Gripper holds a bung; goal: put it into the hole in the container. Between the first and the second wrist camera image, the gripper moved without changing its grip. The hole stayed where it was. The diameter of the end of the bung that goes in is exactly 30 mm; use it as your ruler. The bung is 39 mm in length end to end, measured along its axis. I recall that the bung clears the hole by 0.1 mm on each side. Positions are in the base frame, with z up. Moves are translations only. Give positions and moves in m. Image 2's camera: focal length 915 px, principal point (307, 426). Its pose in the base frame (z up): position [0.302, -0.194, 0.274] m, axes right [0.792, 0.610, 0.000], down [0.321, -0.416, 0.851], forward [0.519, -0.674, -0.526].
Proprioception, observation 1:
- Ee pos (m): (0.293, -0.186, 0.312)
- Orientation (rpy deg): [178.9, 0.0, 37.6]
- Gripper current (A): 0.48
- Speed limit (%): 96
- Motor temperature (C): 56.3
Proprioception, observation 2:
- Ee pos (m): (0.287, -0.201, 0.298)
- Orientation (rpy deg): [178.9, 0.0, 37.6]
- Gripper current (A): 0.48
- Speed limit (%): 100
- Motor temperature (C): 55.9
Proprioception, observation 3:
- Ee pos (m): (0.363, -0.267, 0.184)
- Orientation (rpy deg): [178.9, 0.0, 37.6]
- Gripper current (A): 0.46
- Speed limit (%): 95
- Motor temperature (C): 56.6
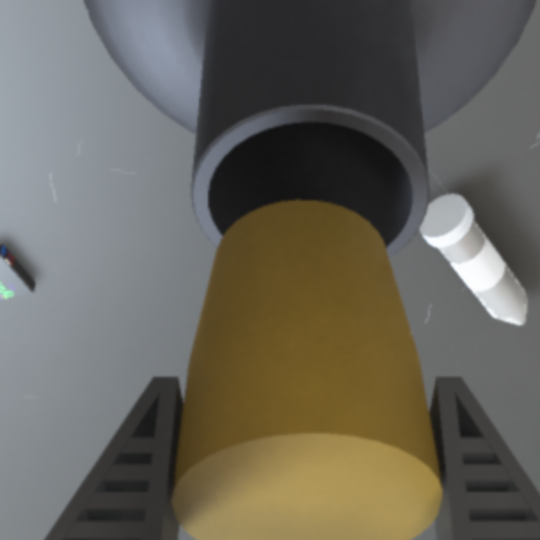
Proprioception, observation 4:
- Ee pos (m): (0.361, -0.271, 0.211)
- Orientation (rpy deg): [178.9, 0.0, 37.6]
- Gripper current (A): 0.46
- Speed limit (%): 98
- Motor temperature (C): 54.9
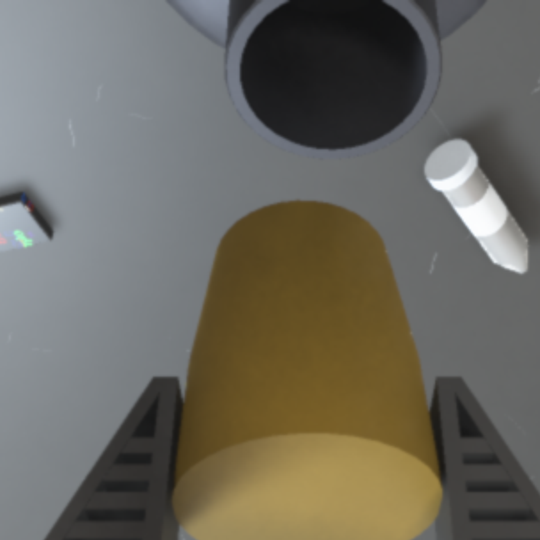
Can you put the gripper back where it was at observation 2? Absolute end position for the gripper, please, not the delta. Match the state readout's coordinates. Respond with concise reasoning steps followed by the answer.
Now at (0.361, -0.271, 0.211)
Move by (-0.074, 0.070, 0.087)
x: 0.361 - 0.074 = 0.287
y: -0.271 + 0.070 = -0.201
z: 0.211 + 0.087 = 0.298
=> (0.287, -0.201, 0.298)
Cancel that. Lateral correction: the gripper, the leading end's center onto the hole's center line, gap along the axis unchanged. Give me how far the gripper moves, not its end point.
(0.003, 0.005, 0.000)
